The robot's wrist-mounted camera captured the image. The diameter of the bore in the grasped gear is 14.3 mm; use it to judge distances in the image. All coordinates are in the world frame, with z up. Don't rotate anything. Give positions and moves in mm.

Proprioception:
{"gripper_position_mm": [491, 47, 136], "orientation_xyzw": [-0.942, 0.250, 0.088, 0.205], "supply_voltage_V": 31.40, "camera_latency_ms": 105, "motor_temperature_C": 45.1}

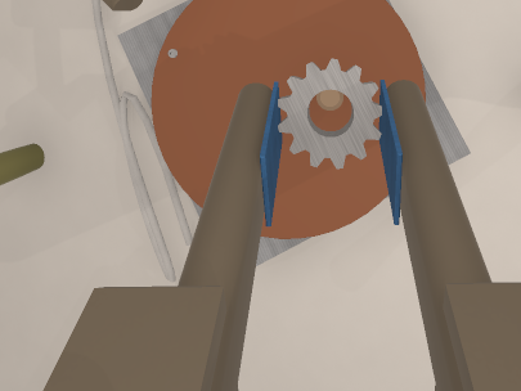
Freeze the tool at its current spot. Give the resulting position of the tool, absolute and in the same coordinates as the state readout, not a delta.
[491, 47, 136]
